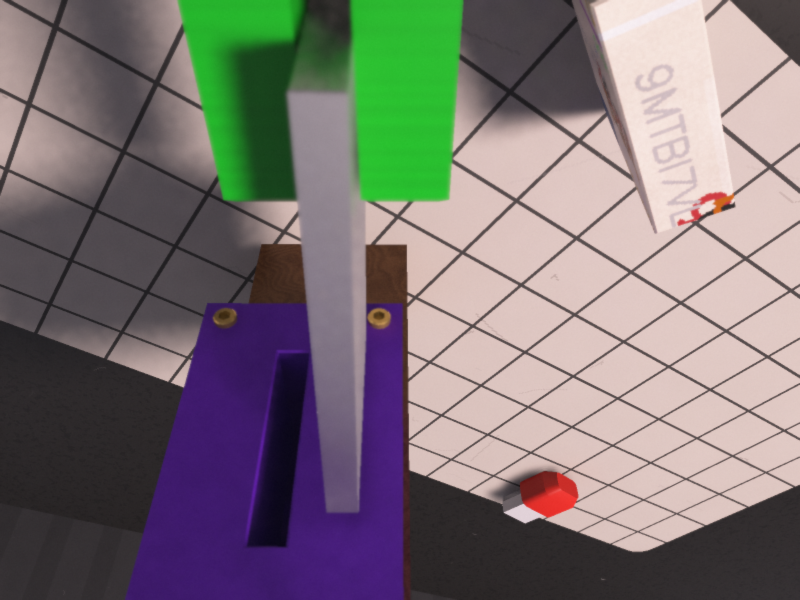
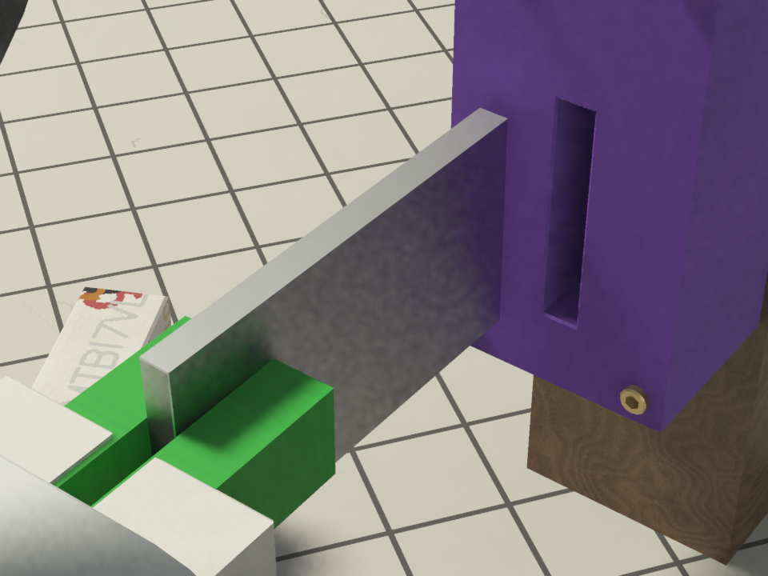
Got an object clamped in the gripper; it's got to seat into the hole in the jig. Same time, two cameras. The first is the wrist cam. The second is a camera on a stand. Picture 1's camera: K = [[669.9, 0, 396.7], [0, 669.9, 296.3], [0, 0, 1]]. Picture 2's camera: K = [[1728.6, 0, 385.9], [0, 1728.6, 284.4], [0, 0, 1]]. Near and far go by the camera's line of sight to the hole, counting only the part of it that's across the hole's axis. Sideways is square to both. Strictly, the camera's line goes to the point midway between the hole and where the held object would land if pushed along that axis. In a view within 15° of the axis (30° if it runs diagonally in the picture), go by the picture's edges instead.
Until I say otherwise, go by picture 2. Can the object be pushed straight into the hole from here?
No. Shift the object 8.7 mm toward the bottom of the picture and 11.1 mm toward the viewer. Then guide it straight in.
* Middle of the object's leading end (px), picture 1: [348, 413]
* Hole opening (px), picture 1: [281, 437]
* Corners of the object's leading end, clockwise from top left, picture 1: [340, 333], [366, 334], [358, 513], [326, 512]
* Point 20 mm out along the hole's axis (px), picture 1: [267, 377]
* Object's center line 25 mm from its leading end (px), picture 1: [345, 330]
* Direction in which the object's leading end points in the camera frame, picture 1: [-0.03, 0.71, 0.70]
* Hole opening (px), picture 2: [566, 218]
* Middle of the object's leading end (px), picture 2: [491, 217]
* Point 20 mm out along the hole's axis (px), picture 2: [503, 273]
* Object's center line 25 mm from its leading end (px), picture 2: [404, 286]
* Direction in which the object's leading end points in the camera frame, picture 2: [0.62, -0.49, 0.62]
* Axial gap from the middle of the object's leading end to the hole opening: 2.9 mm
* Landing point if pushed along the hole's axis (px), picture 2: [500, 209]
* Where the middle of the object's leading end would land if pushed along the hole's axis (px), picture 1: [349, 421]
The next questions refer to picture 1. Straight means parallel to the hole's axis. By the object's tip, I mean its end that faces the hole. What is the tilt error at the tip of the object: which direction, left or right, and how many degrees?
Left, 2°
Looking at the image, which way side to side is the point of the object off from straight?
Left
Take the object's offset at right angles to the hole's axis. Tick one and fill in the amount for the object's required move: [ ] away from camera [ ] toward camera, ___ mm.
Toward camera, 0.8 mm
